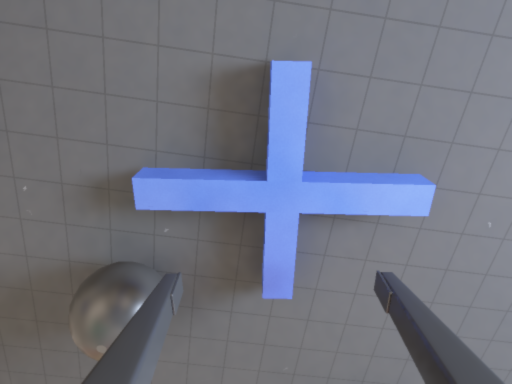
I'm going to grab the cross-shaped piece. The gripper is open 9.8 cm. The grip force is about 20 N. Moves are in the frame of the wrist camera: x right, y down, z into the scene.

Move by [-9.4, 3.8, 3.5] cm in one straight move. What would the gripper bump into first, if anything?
The ball

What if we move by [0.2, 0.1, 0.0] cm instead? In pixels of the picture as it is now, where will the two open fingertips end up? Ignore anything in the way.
[185, 282] and [378, 281]

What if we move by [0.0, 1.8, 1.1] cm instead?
[187, 308] and [367, 306]

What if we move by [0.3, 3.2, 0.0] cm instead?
[188, 343] and [381, 342]

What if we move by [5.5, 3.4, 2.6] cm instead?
[285, 325] and [451, 324]

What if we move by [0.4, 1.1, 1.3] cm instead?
[194, 294] and [373, 293]

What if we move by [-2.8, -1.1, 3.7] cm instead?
[151, 247] and [307, 245]

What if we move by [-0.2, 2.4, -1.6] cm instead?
[170, 343] and [383, 342]
